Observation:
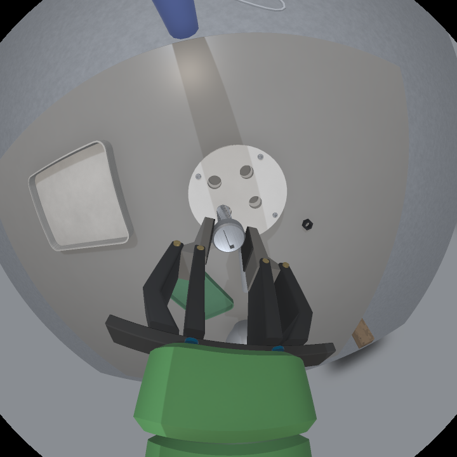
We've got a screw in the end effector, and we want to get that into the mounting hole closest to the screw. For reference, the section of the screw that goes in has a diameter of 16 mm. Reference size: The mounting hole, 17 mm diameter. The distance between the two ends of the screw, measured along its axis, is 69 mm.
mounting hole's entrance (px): (225, 212)
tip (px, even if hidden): (222, 210)
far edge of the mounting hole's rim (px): (225, 218)
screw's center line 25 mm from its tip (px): (224, 218)
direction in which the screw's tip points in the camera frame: [-0.11, -0.46, 0.88]
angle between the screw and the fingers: 6.5°
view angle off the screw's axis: 22.1°
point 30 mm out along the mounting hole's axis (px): (225, 221)
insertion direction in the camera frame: [-0.05, -0.44, 0.89]
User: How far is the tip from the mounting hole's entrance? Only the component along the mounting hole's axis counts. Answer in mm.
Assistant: Unclear from this far: about 0 to 22 mm. A closer look would help.
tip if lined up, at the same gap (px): (225, 214)
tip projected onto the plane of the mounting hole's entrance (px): (222, 208)
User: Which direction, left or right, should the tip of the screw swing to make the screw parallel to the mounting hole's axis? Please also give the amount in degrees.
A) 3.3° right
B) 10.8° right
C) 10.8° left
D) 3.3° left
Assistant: A
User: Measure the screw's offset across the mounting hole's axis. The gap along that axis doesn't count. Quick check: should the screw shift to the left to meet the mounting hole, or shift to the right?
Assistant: It should shift to the right.
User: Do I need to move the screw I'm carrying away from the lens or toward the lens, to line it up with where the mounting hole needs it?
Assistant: I need to move it away from the lens.
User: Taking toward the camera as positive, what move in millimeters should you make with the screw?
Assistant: -5.4 mm
